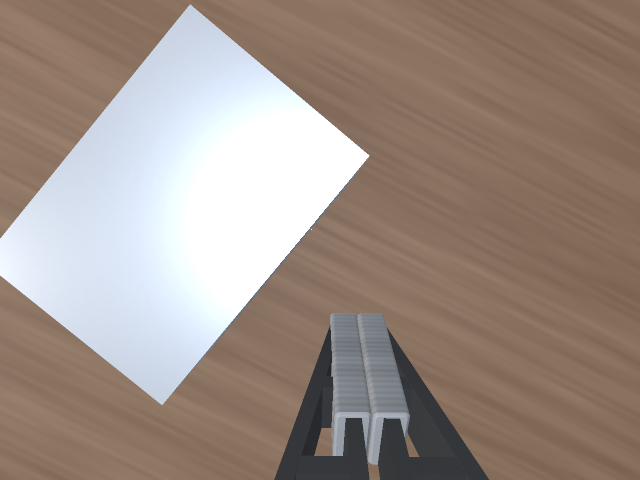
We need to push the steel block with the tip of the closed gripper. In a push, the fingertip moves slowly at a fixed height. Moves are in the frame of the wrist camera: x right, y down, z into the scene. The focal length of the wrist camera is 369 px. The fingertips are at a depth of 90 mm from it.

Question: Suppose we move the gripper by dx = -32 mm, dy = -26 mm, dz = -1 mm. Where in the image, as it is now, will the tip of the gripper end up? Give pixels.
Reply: (222, 228)

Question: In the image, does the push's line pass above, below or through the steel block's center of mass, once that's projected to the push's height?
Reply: Through it

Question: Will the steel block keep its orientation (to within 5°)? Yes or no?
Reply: Yes

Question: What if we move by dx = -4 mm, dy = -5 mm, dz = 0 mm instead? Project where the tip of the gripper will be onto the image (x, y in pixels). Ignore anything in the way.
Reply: (337, 312)

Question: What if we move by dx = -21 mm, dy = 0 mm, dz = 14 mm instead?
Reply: (276, 321)

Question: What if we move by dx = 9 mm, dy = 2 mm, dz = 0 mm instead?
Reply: (391, 341)

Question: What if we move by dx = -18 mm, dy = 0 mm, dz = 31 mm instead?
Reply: (293, 310)

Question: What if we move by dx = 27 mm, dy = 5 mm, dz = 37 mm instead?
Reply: (421, 322)

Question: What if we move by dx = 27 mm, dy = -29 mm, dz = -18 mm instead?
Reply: (500, 208)
